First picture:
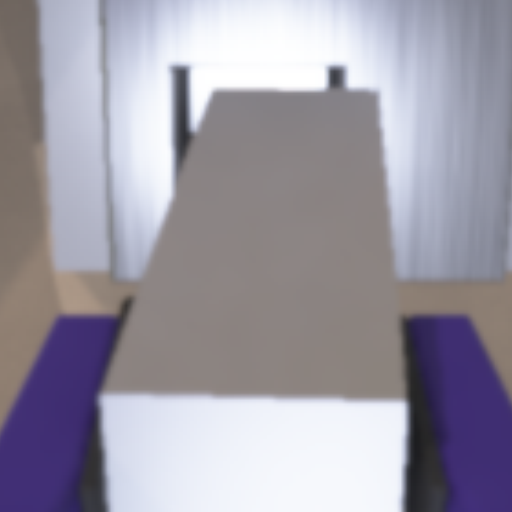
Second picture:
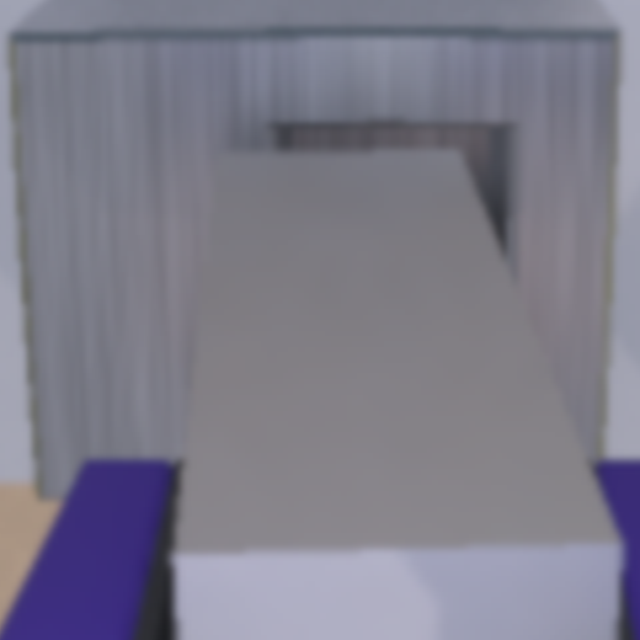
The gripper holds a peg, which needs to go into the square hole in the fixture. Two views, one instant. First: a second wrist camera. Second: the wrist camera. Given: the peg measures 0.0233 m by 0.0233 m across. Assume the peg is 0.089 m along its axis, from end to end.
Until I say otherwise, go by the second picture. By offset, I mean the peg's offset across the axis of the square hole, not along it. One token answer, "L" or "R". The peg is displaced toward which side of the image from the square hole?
L

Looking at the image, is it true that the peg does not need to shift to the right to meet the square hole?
No

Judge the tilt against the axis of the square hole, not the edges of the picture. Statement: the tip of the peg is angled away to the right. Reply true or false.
false

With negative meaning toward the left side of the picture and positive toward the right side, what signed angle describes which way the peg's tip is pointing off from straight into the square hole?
-3.3°

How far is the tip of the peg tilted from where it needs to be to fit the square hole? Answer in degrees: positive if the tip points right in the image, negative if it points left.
-3.3°
